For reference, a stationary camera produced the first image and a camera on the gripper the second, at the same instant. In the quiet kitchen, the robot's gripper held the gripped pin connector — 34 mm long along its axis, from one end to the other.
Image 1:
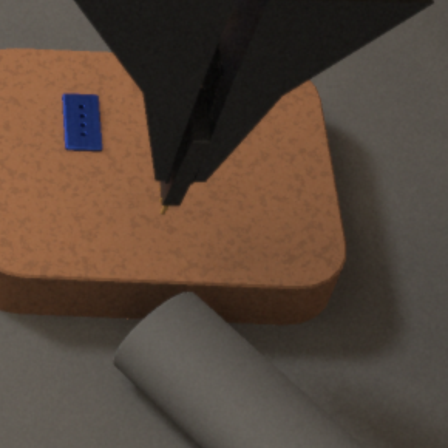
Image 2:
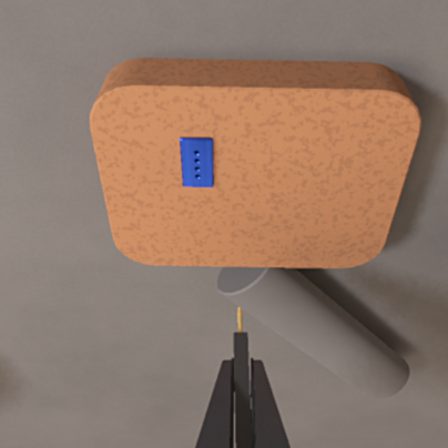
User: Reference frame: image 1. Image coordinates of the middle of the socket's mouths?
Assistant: (82, 120)
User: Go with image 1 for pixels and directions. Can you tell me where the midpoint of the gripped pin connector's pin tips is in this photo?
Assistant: (161, 195)
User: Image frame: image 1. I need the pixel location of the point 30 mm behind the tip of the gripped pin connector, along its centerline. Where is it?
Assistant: (195, 124)
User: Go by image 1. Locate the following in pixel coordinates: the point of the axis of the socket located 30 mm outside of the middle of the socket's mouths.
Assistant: (101, 26)
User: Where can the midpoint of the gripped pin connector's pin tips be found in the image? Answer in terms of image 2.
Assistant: (239, 313)
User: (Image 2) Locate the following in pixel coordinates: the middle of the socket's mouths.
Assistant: (197, 164)
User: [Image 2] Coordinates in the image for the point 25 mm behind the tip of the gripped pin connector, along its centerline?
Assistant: (242, 422)
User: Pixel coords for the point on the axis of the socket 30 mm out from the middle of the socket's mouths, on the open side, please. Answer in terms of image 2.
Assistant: (186, 261)
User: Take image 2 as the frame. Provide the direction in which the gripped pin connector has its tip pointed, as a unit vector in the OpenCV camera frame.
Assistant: [-0.02, -0.76, 0.65]
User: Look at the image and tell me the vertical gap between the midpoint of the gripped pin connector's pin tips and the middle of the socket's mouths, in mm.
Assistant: 19 mm
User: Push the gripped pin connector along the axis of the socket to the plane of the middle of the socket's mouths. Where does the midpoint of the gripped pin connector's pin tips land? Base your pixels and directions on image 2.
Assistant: (239, 256)
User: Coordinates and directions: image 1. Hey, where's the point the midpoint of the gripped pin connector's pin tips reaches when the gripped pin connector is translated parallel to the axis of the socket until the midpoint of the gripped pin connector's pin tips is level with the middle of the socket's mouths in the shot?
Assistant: (146, 251)
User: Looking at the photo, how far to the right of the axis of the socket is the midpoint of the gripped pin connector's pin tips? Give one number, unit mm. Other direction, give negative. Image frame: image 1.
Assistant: 19
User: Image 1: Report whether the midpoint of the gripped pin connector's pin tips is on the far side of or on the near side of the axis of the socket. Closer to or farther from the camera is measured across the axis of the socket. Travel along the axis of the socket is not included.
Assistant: near side
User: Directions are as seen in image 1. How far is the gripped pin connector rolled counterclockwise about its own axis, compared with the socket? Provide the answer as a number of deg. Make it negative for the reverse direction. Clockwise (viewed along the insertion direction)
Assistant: 1.6
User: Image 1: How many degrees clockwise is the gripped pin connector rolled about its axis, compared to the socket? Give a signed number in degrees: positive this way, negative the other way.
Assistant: -1.6
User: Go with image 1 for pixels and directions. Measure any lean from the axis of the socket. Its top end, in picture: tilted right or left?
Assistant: right
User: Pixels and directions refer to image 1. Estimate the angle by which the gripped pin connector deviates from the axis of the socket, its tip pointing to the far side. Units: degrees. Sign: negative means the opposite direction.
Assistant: 10.9
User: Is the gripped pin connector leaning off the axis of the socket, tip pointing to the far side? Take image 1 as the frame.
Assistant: yes
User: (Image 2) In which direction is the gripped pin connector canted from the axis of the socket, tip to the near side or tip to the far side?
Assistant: near side
